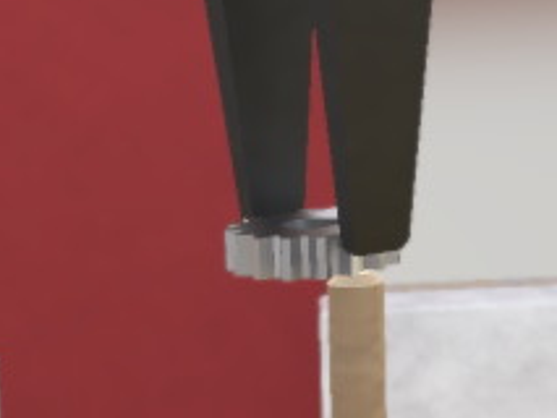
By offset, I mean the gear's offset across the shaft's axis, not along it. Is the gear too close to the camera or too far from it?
Too close
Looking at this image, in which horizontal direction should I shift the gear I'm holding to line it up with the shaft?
To the right.
